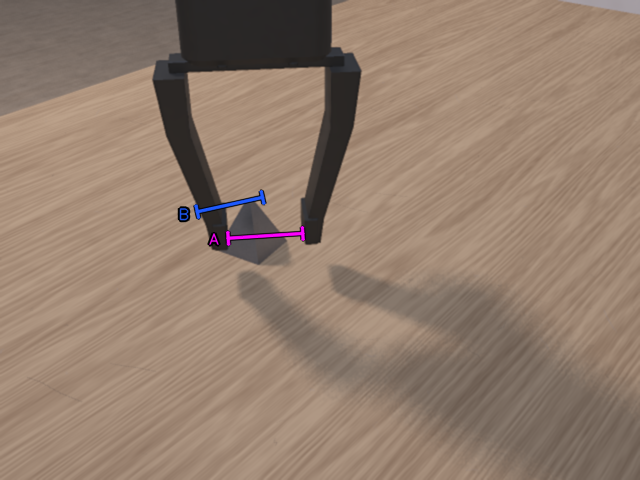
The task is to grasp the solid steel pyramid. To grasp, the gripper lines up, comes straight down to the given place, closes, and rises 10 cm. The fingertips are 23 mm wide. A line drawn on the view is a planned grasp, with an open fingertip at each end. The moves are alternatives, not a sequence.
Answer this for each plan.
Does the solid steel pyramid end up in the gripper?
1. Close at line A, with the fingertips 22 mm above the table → No.
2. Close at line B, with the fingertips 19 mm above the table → No.
